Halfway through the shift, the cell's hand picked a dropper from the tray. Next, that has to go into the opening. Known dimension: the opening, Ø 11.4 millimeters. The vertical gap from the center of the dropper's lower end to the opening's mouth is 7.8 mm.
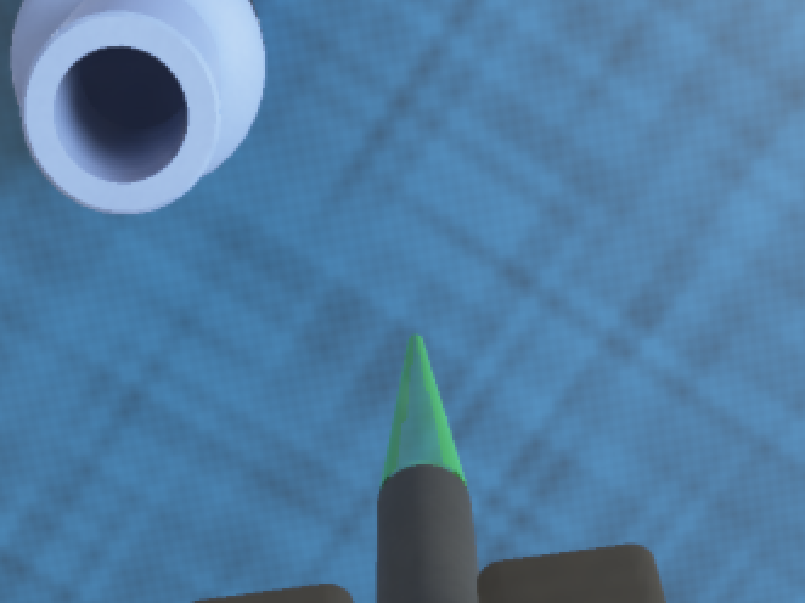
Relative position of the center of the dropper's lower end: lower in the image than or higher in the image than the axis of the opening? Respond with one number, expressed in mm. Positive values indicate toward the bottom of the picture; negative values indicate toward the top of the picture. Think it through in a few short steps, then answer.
Leading end at [415, 341], opening at [121, 115]
Gap along the axis ≈ 7.8 mm
Pushed straight in, it lands at [406, 320]
Its miss has a component of 208.1 px toward the bottom of the picture
Scale that way ≈ 11.59 px/mm
Offset = 208.1 / 11.59 = 18.0 mm
Answer: +18.0

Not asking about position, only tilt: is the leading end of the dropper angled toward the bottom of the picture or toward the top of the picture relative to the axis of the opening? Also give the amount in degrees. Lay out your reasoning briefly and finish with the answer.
Leading end at [415, 341]
30 mm back along its center line: [422, 480]
If it were straight, that would be at [457, 445]
The difference has a component of 35.2 px toward the bottom of the picture
At about 13.61 px/mm, that's 35.2 / 13.61 = 2.6 mm
Its back end leans asin(2.6 / 30) = 5° that way, so its leading end points toward the top of the picture
Answer: up, 5°

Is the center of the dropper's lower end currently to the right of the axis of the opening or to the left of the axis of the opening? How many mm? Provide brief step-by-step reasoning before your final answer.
Leading end at [415, 341], opening at [121, 115]
Gap along the axis ≈ 7.8 mm
Pushed straight in, it lands at [406, 320]
Its miss has a component of 282.2 px to the right
Scale that way ≈ 11.57 px/mm
Offset = 282.2 / 11.57 = 24.4 mm
Answer: right, 24.4 mm

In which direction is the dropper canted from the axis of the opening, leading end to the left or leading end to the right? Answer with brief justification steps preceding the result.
Leading end at [415, 341]
30 mm back along its center line: [422, 480]
If it were straight, that would be at [457, 445]
The difference has a component of 34.4 px to the left
At about 14.18 px/mm, that's 34.4 / 14.18 = 2.4 mm
Its back end leans asin(2.4 / 30) = 5° that way, so its leading end points to the right
Answer: right

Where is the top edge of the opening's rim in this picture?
[118, 45]

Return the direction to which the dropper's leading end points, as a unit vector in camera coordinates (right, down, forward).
[0.02, -0.45, 0.90]
